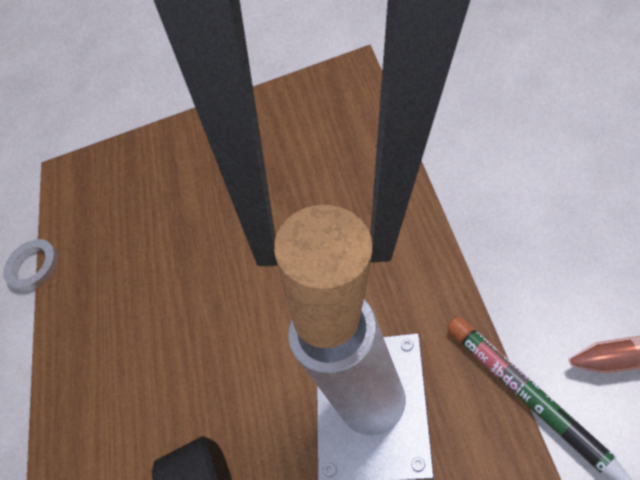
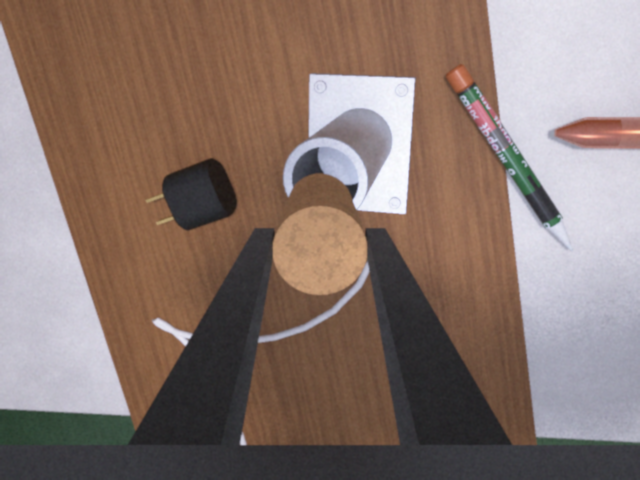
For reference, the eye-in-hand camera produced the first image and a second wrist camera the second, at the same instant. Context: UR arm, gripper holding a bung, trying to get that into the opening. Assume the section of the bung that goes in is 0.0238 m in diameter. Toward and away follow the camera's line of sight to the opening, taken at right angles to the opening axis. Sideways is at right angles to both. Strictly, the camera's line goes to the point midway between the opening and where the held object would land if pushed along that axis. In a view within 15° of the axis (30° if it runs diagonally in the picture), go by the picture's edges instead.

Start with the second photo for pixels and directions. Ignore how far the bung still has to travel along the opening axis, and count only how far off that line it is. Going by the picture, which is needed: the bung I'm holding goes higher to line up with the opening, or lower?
higher
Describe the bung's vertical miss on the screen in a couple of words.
Too far down
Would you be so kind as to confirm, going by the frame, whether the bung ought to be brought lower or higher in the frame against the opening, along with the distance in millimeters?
Higher, 3.8 mm
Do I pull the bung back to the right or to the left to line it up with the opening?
left
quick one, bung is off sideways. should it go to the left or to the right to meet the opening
to the left
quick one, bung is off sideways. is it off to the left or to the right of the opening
to the right
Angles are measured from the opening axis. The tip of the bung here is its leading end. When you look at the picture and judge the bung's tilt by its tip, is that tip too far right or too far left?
The tip is too far left.
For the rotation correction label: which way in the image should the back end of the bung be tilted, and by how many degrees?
Left, 12°
